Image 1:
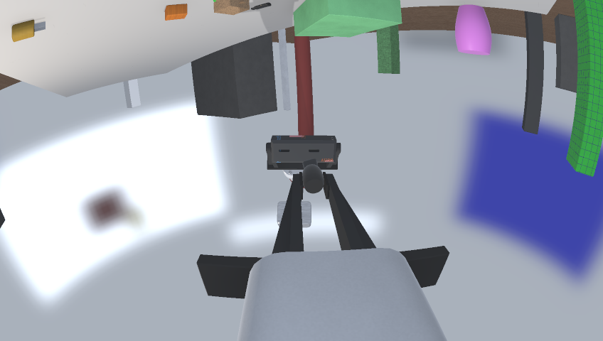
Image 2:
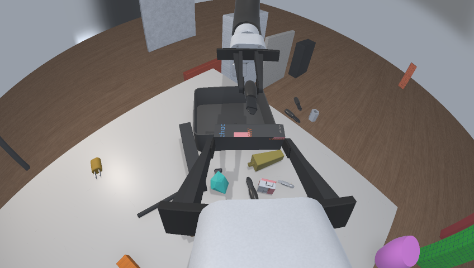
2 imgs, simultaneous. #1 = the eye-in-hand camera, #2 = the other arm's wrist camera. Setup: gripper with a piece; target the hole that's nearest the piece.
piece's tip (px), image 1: (309, 159)
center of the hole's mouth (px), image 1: (314, 150)
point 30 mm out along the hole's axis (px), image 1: (316, 164)
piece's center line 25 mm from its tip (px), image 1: (311, 170)
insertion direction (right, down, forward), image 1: [0.00, -0.47, 0.88]
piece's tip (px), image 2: (252, 114)
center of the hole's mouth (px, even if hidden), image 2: (258, 130)
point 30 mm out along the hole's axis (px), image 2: (256, 107)
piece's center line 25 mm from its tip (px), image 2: (251, 98)
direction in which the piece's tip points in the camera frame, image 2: [-0.02, 0.77, -0.63]
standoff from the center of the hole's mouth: 21.7 mm
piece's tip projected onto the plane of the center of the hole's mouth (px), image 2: (253, 131)
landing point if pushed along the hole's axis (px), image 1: (308, 150)

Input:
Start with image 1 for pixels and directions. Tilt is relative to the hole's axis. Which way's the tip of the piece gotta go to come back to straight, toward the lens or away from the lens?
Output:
Toward

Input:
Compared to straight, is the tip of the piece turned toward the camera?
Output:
No

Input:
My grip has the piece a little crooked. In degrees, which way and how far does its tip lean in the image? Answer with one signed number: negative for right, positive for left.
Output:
2°

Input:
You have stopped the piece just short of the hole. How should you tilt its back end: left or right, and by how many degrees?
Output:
Left, 2°

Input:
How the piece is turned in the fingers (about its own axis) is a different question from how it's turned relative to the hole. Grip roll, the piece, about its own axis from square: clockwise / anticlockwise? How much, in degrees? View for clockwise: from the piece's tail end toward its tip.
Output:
16 deg anticlockwise

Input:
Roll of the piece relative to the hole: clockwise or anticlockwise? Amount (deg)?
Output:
16 deg anticlockwise

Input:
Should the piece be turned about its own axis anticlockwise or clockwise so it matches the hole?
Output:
clockwise

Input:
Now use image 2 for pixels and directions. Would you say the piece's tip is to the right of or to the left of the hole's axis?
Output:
left
